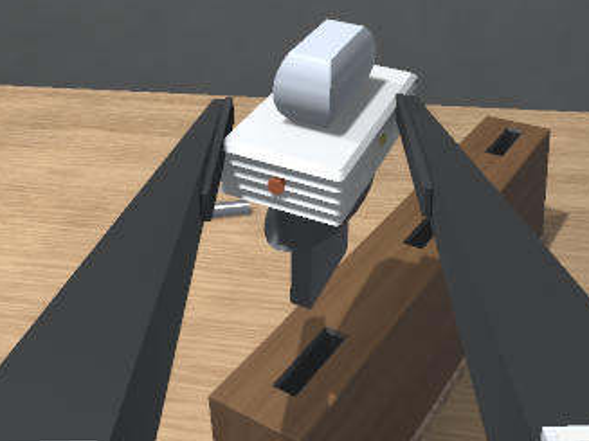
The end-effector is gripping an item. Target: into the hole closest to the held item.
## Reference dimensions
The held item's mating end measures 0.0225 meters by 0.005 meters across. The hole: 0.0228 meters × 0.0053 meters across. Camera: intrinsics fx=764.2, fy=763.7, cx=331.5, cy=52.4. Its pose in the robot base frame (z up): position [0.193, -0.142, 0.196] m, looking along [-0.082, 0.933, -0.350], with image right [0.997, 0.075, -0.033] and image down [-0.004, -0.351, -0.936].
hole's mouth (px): (311, 359)
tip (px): (319, 277)
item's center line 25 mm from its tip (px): (323, 190)
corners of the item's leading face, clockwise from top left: (328, 247), (345, 253), (310, 309), (291, 303)
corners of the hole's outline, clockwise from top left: (327, 329), (343, 336), (294, 393), (277, 384)
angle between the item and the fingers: 83°
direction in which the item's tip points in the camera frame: [-0.03, 0.90, 0.43]
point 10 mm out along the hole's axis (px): (310, 328)
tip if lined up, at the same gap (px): (306, 269)
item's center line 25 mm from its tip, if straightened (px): (315, 185)
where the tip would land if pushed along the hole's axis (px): (324, 368)
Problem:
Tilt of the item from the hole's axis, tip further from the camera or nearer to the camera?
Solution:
further
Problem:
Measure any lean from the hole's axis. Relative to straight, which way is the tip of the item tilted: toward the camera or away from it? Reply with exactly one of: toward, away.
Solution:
away
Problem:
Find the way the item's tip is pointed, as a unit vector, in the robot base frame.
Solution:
[-0.07, 0.08, -0.99]
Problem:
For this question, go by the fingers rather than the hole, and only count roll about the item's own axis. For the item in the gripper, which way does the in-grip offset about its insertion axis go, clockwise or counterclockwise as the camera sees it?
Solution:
clockwise
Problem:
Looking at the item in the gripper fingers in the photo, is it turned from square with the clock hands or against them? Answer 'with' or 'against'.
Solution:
with
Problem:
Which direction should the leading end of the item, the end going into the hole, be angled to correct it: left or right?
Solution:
right
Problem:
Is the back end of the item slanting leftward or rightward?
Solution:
It slants rightward.
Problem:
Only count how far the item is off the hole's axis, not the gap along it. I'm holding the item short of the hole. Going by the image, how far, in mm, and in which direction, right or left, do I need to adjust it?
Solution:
3.0 mm, left
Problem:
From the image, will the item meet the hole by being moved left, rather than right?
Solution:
Yes
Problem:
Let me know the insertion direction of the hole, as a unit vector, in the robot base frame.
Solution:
[0.00, 0.00, -1.00]
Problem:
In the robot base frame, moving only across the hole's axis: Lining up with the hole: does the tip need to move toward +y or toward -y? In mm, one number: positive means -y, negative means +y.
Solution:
-3.0
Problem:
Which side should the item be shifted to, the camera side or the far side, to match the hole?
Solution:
The far side, 3.4 mm.
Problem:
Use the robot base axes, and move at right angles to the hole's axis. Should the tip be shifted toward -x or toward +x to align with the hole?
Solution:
-x
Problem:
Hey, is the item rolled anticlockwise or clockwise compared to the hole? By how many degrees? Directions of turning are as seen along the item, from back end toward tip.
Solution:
10° anticlockwise
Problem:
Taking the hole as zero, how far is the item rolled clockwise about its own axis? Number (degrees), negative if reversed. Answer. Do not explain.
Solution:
-10
